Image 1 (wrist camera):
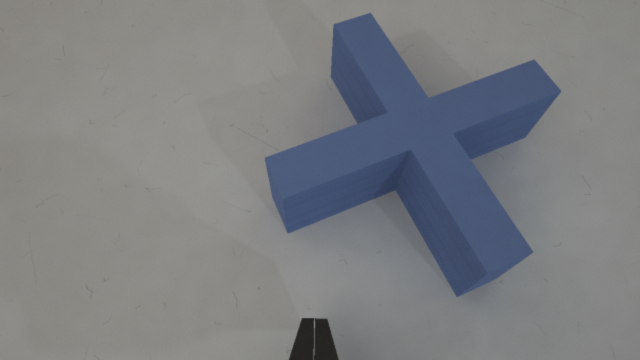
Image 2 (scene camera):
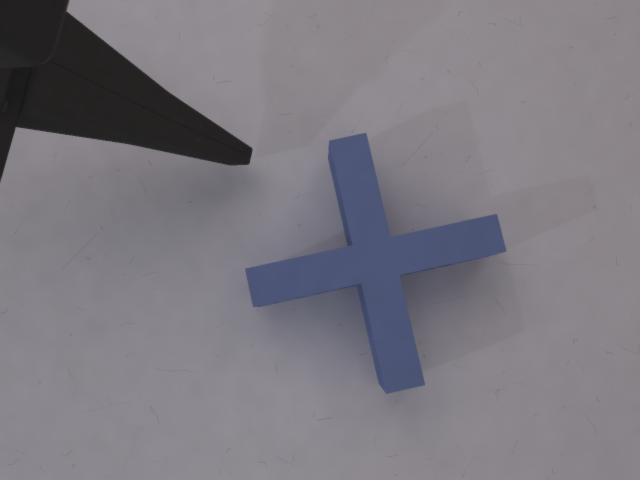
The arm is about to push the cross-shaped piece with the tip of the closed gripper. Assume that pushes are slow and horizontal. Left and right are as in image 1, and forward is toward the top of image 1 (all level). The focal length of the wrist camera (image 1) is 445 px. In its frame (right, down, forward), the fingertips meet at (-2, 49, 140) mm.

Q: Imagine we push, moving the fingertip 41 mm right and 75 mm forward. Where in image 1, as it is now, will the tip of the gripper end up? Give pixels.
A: (420, 135)

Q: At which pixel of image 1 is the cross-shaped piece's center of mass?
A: (411, 146)

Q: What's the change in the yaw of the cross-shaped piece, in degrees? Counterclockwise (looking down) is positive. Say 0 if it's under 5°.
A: 0

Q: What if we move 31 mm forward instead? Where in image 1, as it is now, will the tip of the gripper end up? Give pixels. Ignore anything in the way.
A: (314, 239)

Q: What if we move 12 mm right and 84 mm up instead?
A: (396, 250)

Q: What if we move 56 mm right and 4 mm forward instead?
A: (487, 321)

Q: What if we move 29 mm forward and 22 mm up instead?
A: (315, 222)

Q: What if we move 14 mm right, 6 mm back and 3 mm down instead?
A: (359, 356)

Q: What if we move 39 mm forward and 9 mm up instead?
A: (315, 208)
